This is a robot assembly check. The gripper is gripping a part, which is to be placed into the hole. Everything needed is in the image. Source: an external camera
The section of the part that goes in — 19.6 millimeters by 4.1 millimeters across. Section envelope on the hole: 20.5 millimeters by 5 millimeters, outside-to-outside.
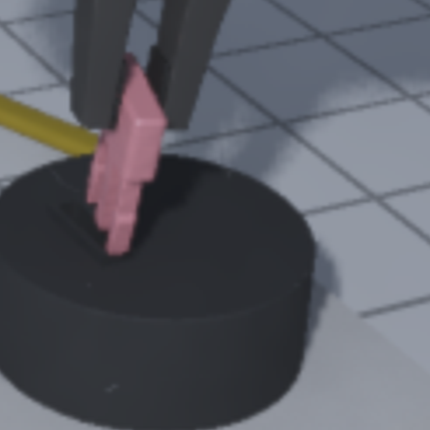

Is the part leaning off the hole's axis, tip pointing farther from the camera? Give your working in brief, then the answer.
If it were straight, the part would be seen about 59° from end-on
It's seen about 50° from end-on
Its rear end leans 59 - 50 = 9° closer to the camera, so its tip points farther from the camera
Answer: yes
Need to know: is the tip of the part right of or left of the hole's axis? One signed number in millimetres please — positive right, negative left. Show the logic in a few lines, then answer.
Tip at (106, 224), hole at (90, 225)
Gap along the axis ≈ 3.7 mm
Pushed straight in, it lands at (105, 239)
Its miss has a component of 15.7 px right
Scale that way ≈ 4.74 px/mm
Offset = 15.7 / 4.74 = 3.3 mm
Answer: 3.3
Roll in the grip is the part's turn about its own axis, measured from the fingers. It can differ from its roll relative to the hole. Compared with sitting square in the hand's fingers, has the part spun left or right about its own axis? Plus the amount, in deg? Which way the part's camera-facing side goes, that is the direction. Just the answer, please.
right, 1 deg
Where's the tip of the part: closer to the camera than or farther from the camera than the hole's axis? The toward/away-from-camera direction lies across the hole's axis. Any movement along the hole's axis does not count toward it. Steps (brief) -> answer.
Tip at (106, 224), hole at (90, 225)
Gap along the axis ≈ 3.7 mm
Pushed straight in, it lands at (105, 239)
Its miss has a component of 13.5 px closer to the camera
Scale that way ≈ 2.44 px/mm
Offset = 13.5 / 2.44 = 5.5 mm
Answer: closer
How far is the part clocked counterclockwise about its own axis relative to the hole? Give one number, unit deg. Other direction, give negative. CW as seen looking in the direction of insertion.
-14
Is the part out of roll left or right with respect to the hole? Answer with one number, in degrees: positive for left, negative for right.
14
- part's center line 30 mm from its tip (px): (129, 111)
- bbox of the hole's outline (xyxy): [56, 200, 126, 250]
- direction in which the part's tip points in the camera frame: [-0.09, 0.82, 0.56]
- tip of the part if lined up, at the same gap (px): (91, 209)
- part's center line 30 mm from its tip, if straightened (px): (114, 96)
